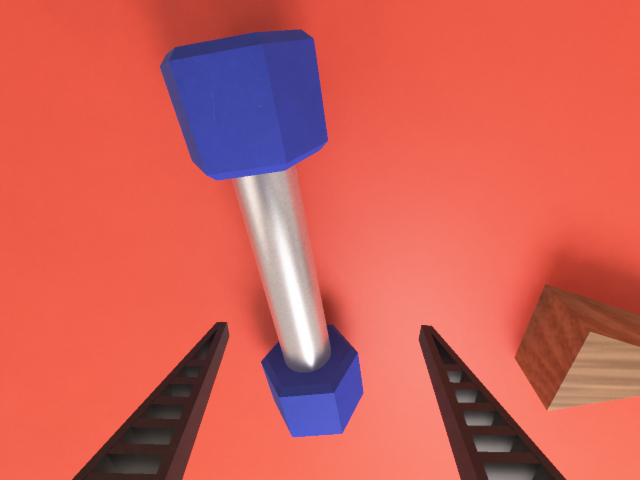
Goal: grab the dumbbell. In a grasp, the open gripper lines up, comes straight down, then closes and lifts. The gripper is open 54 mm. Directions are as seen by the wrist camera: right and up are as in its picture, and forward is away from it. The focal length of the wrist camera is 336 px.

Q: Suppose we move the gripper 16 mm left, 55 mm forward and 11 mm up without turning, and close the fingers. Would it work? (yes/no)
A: yes
